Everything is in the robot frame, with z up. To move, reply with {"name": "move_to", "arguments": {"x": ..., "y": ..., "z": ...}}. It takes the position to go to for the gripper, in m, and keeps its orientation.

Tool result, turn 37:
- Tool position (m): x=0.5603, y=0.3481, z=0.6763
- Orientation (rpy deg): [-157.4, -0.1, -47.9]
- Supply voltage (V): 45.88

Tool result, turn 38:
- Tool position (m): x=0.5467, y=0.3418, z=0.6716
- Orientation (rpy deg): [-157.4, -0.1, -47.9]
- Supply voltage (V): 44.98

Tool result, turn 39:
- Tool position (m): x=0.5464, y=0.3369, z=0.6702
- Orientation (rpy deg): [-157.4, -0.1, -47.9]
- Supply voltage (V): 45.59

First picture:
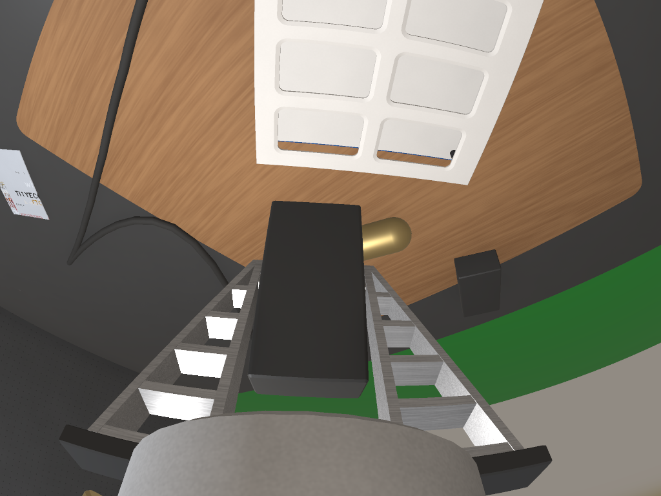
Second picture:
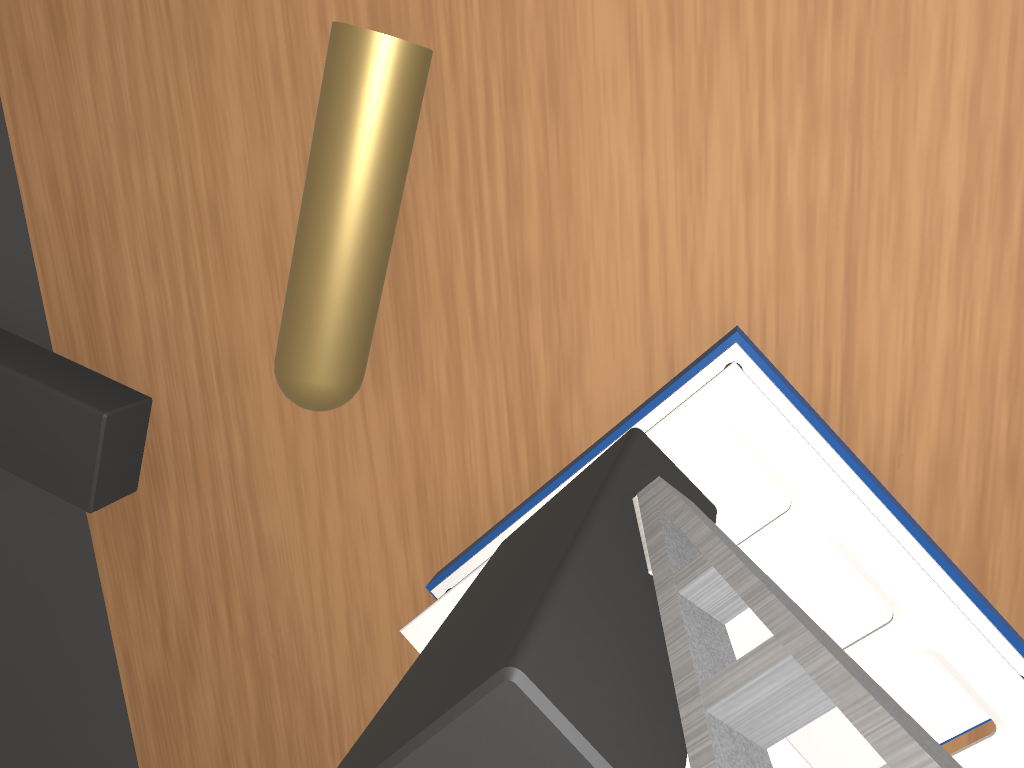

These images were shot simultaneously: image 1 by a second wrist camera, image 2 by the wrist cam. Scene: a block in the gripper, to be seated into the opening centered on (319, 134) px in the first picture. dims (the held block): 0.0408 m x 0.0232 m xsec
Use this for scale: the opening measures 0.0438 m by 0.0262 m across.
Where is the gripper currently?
x=0.5464, y=0.3369, z=0.6702
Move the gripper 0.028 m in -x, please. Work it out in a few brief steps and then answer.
Now at x=0.5464, y=0.3369, z=0.6702
Move by x=-0.0280, y=0.0000, z=0.0000
x: 0.5464 - 0.0280 = 0.5184
y: 0.3369 + 0.0000 = 0.3369
z: 0.6702 + 0.0000 = 0.6702
So: {"name": "move_to", "arguments": {"x": 0.5184, "y": 0.3369, "z": 0.6702}}
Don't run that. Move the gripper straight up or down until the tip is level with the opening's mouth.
{"name": "move_to", "arguments": {"x": 0.5464, "y": 0.3369, "z": 0.6285}}
